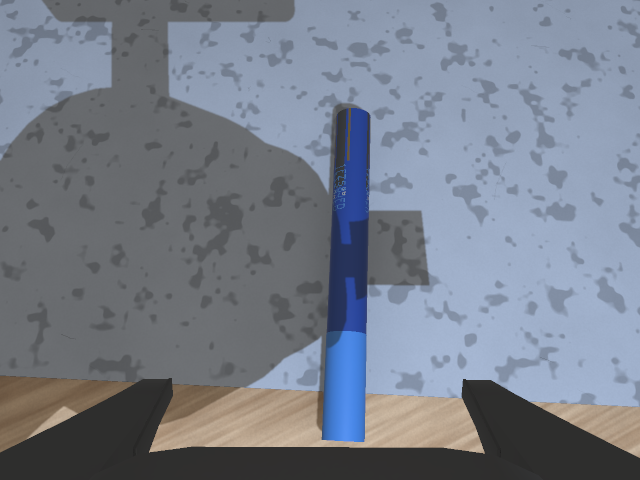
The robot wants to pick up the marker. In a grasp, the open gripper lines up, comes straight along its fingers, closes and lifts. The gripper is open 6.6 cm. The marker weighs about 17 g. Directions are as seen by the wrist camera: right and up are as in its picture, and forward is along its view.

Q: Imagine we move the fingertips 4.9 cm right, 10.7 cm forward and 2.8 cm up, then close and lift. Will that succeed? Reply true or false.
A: false

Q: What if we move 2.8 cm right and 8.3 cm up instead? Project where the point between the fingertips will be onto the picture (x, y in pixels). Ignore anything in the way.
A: (441, 22)

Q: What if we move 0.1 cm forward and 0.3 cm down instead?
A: (317, 398)

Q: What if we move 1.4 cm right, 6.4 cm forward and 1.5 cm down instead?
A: (357, 379)

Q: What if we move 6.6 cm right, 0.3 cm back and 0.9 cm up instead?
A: (612, 352)

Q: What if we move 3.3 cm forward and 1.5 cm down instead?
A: (319, 408)

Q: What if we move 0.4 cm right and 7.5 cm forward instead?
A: (328, 331)

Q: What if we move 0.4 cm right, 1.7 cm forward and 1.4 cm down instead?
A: (332, 423)
